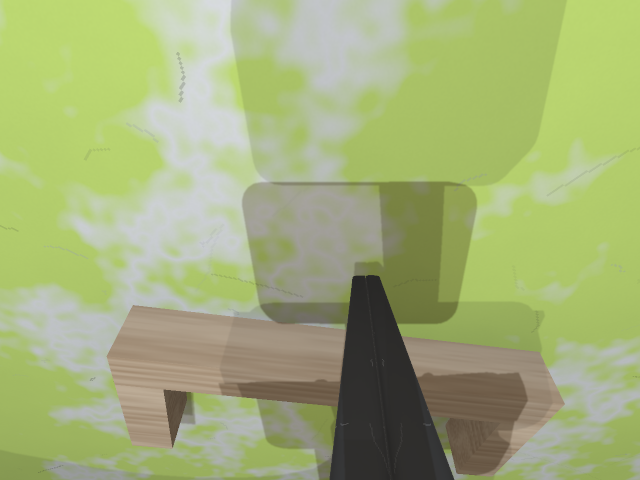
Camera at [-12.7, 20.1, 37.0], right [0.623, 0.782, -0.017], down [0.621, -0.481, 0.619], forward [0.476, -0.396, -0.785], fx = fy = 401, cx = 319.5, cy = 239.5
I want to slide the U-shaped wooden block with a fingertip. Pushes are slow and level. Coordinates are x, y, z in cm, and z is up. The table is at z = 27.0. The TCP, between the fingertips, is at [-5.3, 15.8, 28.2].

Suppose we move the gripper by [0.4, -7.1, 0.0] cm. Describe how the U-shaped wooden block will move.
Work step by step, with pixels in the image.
The push goes from [365, 281] to [215, 370].
In the image, it goes mostly left.
The center of mass is at [335, 384].
The push's line passes above the center of mass.
Pushing left, above the center of mass, turns it counterclockwise.
Answer: It slides, and turns counterclockwise by about 10° (seen from above).

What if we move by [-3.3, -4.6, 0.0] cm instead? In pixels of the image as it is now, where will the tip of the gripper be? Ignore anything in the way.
[181, 286]
